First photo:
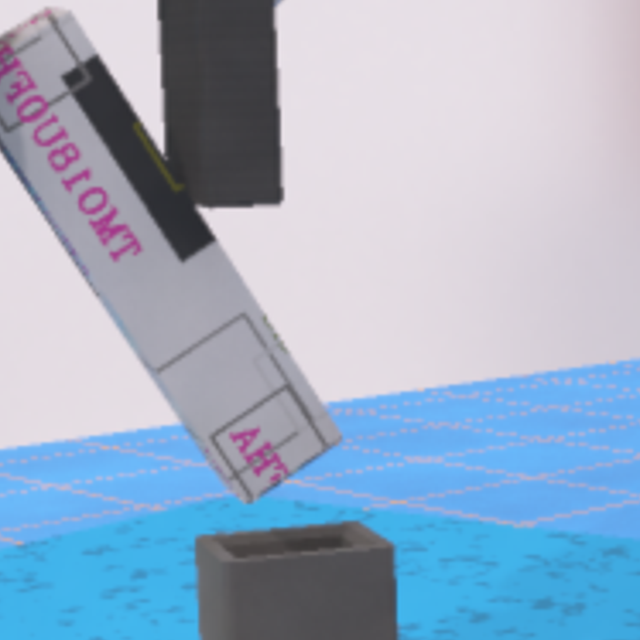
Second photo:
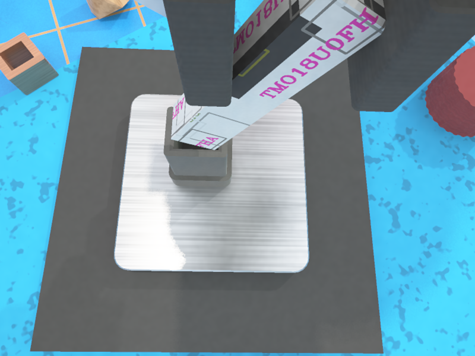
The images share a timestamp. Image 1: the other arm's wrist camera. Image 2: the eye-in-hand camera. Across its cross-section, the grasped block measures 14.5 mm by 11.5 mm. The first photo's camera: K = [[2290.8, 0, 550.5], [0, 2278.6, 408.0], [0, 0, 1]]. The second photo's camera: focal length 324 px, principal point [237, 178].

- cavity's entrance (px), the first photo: [293, 540]
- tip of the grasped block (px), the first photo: [285, 465]
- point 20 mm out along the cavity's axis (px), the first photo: [286, 380]
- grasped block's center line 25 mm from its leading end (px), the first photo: [176, 299]
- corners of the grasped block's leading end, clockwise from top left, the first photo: [232, 487], [317, 429], [339, 443], [251, 503]
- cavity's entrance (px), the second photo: [196, 131]
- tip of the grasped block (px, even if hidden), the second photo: [193, 128]
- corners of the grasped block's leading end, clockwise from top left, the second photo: [174, 109], [211, 120], [211, 147], [172, 138]
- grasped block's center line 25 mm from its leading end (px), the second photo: [236, 90]
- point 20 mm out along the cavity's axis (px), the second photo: [190, 102]
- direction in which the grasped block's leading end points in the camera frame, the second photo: [-0.54, 0.27, 0.80]
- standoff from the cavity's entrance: 9.0 mm
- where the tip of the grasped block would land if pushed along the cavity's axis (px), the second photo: [195, 139]
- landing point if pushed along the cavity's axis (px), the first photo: [288, 536]

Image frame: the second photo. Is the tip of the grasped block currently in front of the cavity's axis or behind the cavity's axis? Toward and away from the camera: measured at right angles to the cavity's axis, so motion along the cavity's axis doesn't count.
in front

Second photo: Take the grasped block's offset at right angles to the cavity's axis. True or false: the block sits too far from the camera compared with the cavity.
False

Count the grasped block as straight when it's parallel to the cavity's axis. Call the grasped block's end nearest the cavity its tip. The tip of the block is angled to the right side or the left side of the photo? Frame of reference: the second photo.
It is angled to the left side.

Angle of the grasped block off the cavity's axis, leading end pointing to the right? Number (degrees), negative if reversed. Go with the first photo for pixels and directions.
29
